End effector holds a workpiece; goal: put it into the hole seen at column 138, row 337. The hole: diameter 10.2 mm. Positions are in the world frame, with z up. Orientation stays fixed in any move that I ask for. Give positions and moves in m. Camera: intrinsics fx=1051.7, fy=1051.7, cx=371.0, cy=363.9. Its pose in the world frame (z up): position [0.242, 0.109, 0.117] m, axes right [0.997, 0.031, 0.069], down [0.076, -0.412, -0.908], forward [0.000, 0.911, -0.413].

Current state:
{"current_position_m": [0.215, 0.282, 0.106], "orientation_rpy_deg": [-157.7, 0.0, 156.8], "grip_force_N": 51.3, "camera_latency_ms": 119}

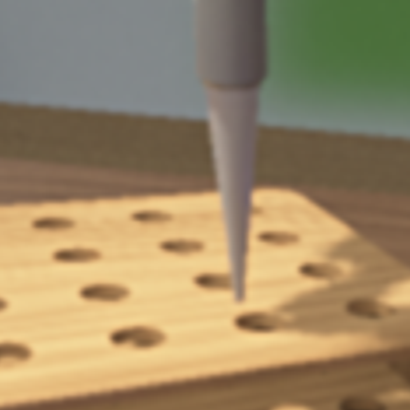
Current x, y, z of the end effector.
[0.215, 0.282, 0.106]
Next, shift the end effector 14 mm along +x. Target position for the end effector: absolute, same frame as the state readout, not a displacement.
[0.229, 0.282, 0.106]
